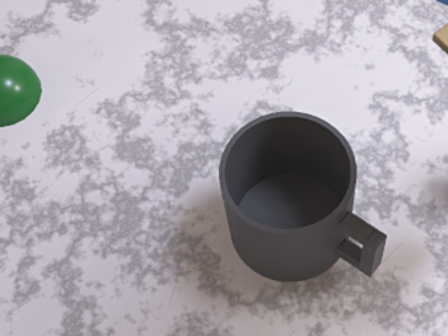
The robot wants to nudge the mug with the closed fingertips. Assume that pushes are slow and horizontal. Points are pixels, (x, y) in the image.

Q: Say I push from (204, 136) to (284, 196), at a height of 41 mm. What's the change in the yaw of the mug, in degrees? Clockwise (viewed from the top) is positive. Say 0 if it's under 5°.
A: 0
